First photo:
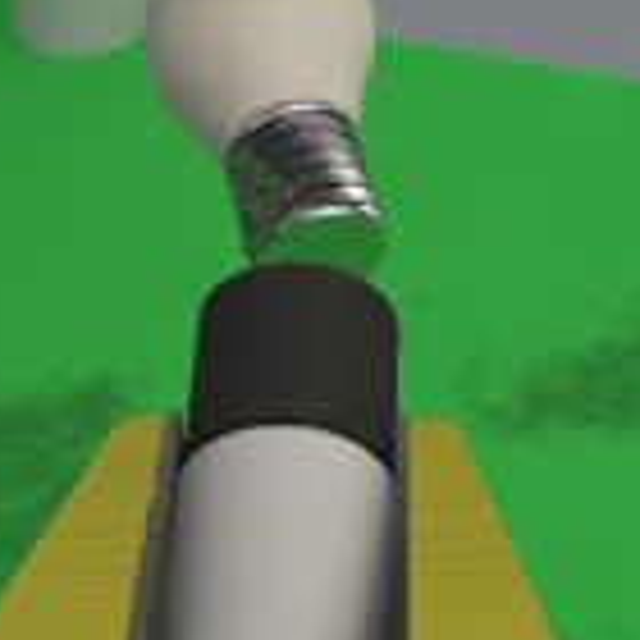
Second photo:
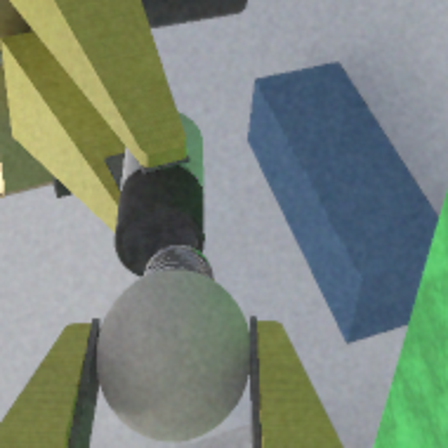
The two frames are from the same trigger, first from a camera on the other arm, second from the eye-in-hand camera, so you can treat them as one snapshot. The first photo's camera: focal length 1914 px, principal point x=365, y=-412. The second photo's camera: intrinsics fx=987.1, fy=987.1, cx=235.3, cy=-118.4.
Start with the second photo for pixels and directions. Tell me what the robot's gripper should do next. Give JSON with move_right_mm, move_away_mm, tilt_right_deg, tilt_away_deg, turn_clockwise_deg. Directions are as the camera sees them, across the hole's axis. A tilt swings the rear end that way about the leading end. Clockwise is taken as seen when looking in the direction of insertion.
{"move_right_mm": -3.4, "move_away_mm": -0.8, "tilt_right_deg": 1, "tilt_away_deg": 16, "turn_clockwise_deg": 0}
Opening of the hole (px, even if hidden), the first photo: x=299, y=321
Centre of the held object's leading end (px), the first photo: x=319, y=259
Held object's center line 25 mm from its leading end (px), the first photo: x=260, y=38
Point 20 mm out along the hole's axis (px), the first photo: x=313, y=117
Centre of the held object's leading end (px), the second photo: x=178, y=279
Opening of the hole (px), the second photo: x=159, y=243
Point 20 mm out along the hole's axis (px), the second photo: x=155, y=325
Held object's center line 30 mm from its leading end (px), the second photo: x=173, y=368
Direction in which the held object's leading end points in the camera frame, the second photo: [-0.03, 0.00, 1.00]
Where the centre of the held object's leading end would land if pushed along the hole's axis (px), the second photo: x=179, y=247
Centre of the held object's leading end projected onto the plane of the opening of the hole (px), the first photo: x=314, y=347
